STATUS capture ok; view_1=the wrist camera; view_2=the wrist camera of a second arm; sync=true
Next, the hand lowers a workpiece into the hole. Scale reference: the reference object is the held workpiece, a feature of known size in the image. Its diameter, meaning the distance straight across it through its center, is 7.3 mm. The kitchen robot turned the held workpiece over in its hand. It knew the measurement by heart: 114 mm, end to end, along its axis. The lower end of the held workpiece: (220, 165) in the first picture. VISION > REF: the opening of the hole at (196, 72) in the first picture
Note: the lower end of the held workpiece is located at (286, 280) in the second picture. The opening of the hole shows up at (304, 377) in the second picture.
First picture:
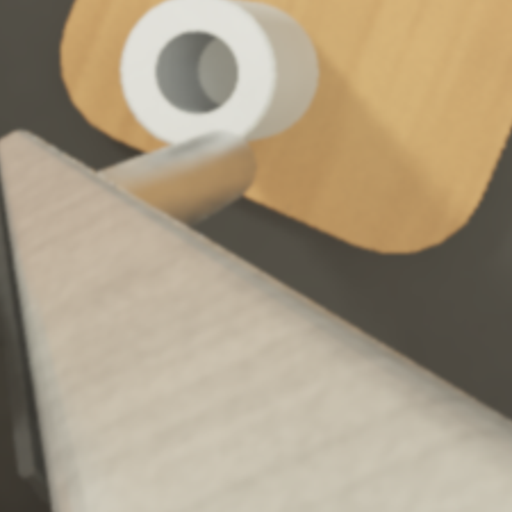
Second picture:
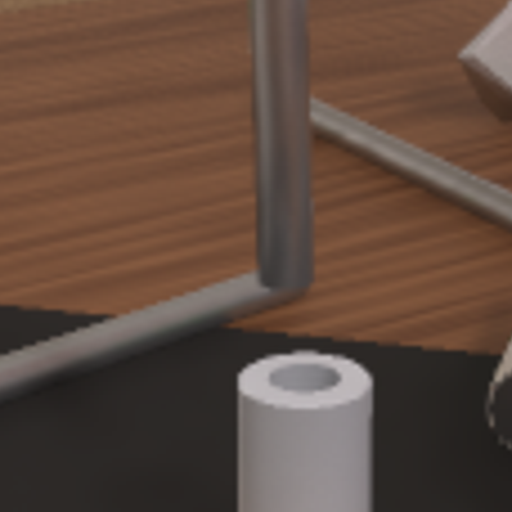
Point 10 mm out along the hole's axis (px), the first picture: (176, 73)
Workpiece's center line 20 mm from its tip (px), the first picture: (187, 181)
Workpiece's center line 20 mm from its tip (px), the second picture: (281, 126)
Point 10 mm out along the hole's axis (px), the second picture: (305, 300)
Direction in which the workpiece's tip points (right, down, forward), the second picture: [0.02, 0.99, 0.17]
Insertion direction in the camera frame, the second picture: [-0.02, 0.98, 0.20]
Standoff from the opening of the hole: 8.9 mm
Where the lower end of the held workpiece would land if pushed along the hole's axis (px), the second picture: (286, 347)
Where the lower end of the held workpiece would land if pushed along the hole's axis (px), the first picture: (236, 161)
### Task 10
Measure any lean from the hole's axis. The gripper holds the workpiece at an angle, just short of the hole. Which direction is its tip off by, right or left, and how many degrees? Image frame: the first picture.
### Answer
Left, 2.3 degrees
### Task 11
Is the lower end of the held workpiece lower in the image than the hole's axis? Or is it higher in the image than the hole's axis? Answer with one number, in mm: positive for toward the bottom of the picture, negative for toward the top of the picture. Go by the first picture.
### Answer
9.3
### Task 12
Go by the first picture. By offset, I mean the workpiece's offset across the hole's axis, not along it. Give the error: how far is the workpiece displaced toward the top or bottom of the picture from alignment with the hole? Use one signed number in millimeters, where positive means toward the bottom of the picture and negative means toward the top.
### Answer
+9.3 mm
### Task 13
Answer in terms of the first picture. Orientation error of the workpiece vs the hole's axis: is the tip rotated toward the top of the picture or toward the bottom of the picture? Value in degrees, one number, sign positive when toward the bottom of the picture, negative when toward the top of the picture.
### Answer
-1.3
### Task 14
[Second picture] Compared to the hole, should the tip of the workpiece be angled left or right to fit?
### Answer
Left.
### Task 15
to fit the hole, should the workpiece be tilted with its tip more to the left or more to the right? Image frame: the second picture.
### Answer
left
